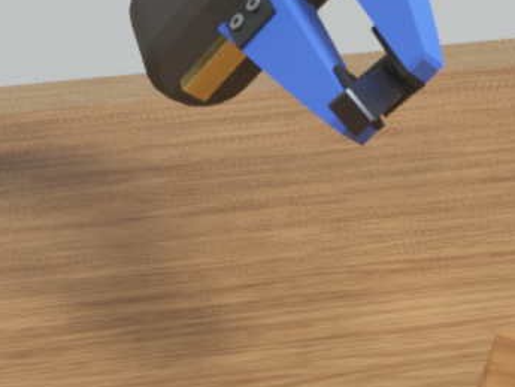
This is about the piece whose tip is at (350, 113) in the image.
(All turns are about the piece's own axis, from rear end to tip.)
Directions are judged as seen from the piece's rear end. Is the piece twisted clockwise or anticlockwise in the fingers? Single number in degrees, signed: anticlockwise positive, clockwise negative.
5
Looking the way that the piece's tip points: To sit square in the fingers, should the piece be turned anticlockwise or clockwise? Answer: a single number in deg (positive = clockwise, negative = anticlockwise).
5
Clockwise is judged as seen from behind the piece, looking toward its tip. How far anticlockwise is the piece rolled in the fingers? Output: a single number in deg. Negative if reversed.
5
